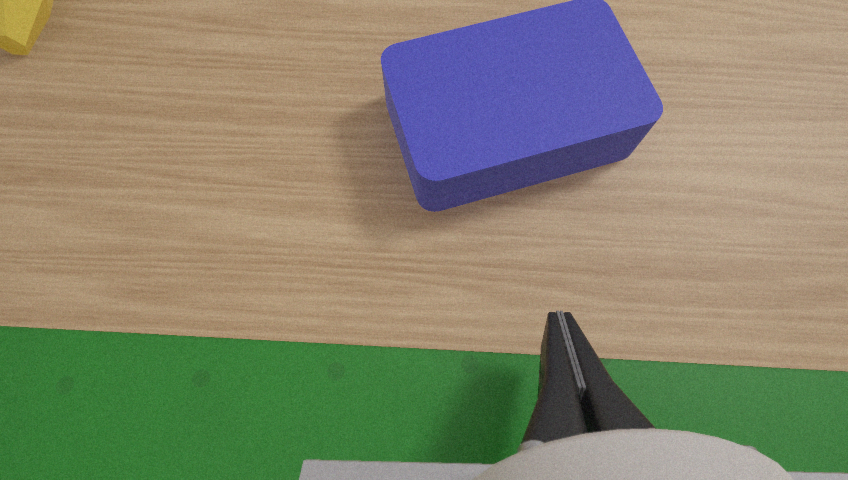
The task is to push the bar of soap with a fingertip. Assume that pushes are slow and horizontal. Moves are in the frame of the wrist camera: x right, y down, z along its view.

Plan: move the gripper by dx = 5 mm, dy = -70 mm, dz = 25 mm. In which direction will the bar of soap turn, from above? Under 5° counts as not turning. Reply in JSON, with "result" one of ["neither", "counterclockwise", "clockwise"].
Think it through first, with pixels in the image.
The push goes from (555, 329) to (549, 97).
In the image, it goes mostly up.
The center of mass is at (512, 103). Projected to the push's height, it's at (515, 94).
The push's line passes right of the center of mass.
Pushing up, right of the center of mass, turns it counterclockwise.
Answer: {"result": "counterclockwise"}

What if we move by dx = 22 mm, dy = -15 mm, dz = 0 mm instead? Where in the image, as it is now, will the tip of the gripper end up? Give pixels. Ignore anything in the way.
(636, 272)

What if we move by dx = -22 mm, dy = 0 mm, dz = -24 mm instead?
(484, 349)

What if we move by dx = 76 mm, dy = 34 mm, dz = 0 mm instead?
(836, 455)

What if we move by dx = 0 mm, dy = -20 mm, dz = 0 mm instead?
(555, 254)

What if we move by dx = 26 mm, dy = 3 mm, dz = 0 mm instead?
(649, 338)
